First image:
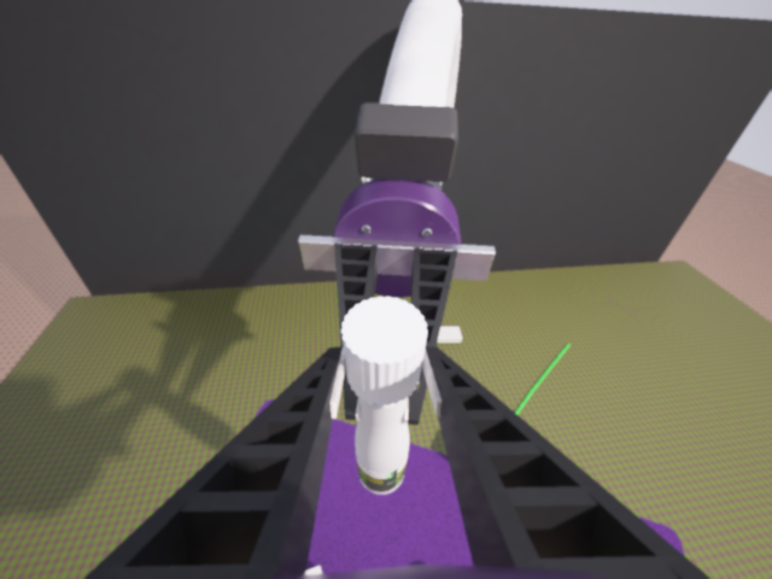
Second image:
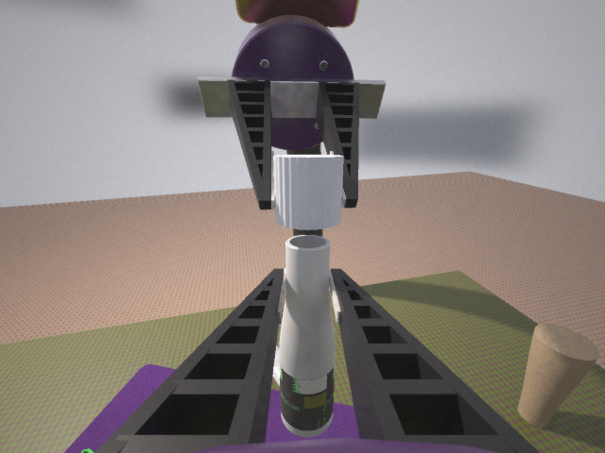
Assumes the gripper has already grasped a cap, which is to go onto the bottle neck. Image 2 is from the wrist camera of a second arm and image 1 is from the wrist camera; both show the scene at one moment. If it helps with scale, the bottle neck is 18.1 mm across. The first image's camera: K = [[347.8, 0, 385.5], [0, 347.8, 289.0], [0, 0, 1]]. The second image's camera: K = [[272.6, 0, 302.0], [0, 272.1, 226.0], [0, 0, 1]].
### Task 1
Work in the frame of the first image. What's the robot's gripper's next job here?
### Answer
It's lined up and straight, so guide it straight on.
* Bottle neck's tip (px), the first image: x=383, y=384
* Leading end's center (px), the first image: x=383, y=371
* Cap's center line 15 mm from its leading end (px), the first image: x=384, y=346
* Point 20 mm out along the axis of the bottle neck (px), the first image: x=383, y=353
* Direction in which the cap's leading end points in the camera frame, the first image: [-0.02, 0.71, 0.70]
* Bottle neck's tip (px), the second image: x=307, y=241
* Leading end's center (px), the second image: x=308, y=220
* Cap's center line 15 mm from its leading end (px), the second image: x=308, y=182
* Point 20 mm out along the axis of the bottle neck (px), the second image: x=308, y=192
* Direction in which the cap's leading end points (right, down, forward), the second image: [0.00, 0.96, 0.29]
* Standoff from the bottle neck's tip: 9.0 mm
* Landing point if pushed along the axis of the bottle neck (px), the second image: x=307, y=241
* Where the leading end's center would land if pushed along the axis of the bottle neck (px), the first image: x=383, y=384
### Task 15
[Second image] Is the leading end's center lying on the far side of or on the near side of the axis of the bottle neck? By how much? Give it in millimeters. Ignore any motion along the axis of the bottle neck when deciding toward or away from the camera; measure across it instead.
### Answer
0.0 mm
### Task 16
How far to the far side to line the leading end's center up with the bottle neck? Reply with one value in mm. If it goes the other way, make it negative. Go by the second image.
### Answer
0.0
